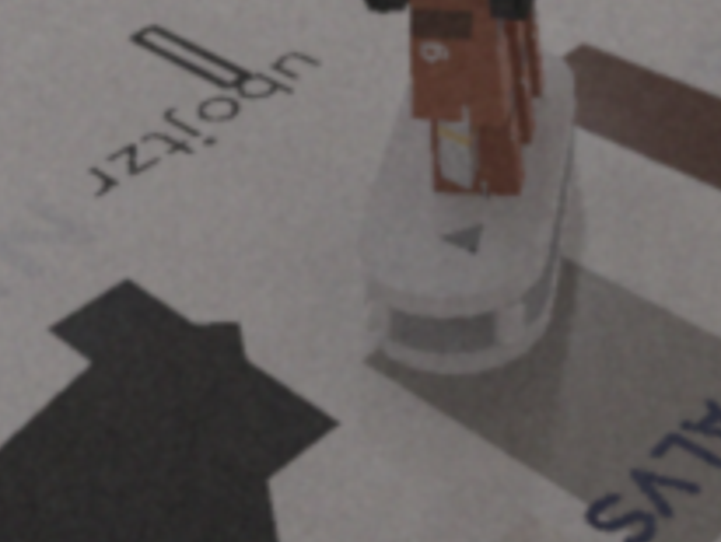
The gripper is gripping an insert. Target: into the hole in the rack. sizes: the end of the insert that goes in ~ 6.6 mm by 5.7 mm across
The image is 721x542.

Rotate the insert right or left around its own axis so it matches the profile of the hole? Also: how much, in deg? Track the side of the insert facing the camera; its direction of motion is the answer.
Can't tell exactly from this view: probably between 13° left and 20° right. A closer look or another angle would help.
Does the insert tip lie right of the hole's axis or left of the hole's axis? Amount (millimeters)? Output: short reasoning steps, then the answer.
Tip at (463, 177), hole at (465, 238)
Gap along the axis ≈ 8.3 mm
Pushed straight in, it lands at (467, 217)
Its miss has a component of 3.7 px right
Scale that way ≈ 6.1 px/mm
Offset = 3.7 / 6.1 = 0.6 mm
So: Right, 0.6 mm
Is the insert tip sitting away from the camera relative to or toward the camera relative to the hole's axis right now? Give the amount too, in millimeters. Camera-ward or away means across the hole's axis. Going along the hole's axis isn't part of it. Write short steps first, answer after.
Tip at (463, 177), hole at (465, 238)
Gap along the axis ≈ 8.3 mm
Pushed straight in, it lands at (467, 217)
Its miss has a component of 20.7 px away from the camera
Scale that way ≈ 3.78 px/mm
Offset = 20.7 / 3.78 = 5.5 mm
So: Away, 5.5 mm
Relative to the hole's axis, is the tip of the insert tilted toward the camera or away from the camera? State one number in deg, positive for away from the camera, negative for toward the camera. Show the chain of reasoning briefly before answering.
If it were straight, the insert would be seen about 54° from end-on
It's seen about 56° from end-on
Its upper end leans 56 - 54 = 2° away from the camera, so its tip points toward the camera
So: -2
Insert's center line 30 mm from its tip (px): (456, 12)
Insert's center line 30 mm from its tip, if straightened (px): (448, 17)
